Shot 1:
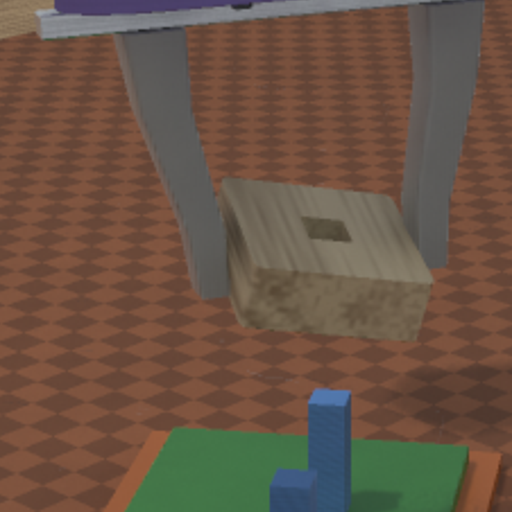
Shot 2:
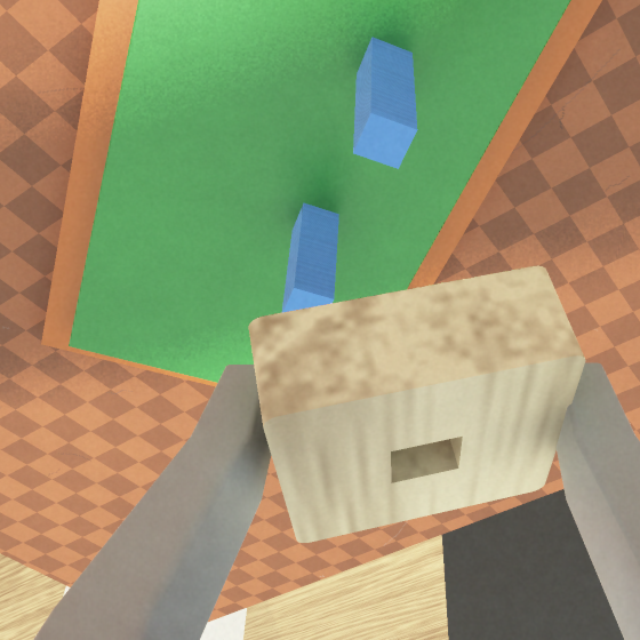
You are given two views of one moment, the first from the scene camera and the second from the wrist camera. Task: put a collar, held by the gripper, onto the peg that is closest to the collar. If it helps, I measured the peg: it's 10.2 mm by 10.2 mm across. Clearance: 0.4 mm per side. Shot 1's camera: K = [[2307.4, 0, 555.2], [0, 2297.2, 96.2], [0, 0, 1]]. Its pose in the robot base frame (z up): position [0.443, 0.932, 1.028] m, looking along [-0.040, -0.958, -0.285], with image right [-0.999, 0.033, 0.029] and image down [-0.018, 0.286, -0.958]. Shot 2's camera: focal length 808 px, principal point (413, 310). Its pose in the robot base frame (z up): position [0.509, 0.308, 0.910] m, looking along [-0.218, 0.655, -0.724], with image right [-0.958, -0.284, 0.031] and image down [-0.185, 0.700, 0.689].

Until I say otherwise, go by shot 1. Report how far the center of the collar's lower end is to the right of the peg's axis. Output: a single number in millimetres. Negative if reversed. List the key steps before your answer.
Leading end at (310, 287), peg at (293, 478)
Gap along the axis ≈ 55.6 mm
Pushed straight on, it lands at (310, 493)
Its miss has a component of 16.9 px to the right
Scale that way ≈ 3.97 px/mm
Offset = 16.9 / 3.97 = 4.3 mm
Answer: 4.3

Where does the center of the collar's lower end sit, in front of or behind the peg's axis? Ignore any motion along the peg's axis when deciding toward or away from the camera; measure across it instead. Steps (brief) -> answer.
Shot 1: leading end at (310, 287), peg at (293, 478)
Shot 2: leading end at (401, 371), peg at (385, 141)
Let g be the gap along the axis, d the offset away from shot 1's camera, and s the offset to the right in shot 1
s ≈ 4.3 mm
In shot 1 it looks 46.1 mm out along the axis: 0.9 g + 0.44 d = 46.1
In shot 2 it looks 37.3 mm out along the axis: 0.53 g - 0.83 d + 0.17 s = 37.3
Solving: g = 55.5 mm, d = -8.7 mm
Answer: in front

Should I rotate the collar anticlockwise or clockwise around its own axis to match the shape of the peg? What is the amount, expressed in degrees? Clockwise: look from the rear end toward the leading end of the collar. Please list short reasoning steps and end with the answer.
Across its leading end, its midline runs from (222, 279) to (395, 295)
Matched to the peg, that would run from (223, 261) to (397, 314)
So it's rolled about 24° anticlockwise
Answer: 24° clockwise

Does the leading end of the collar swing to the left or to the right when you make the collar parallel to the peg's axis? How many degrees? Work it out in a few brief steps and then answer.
Leading end at (310, 287)
10 mm back along its center line: (320, 252)
If it were straight, that would be at (310, 249)
The difference has a component of 9.8 px to the right
At about 4.13 px/mm, that's 9.8 / 4.13 = 2.4 mm
Its rear end leans asin(2.4 / 10) = 14° that way, so its leading end points to the left
Answer: 14° right

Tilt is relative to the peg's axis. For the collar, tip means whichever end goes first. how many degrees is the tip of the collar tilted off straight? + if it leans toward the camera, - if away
-7°

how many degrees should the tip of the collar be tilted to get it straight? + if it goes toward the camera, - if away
+7°
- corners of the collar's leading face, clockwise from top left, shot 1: (205, 234), (374, 251), (418, 343), (239, 327)
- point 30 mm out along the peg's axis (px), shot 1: (293, 370)
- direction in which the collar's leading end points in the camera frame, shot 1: [-0.28, 0.89, 0.37]
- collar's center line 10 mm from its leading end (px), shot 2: (416, 423)
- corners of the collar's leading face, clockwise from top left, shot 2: (246, 317), (548, 262), (515, 410), (284, 459)
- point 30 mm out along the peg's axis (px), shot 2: (385, 231)
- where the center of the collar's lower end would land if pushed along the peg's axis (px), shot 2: (396, 179)
